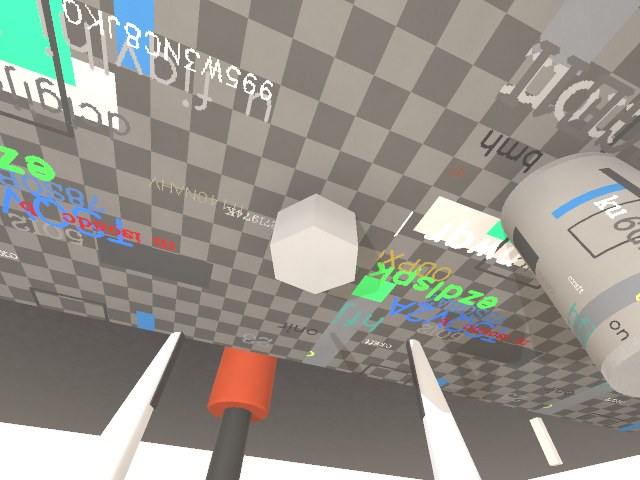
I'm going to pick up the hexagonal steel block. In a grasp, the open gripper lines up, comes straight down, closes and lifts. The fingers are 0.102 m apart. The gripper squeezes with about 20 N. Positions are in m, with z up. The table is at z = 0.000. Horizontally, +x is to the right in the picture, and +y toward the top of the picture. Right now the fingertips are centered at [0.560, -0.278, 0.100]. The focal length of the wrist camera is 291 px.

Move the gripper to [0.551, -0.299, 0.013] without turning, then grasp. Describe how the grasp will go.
It's held firmly, and lifts cleanly.
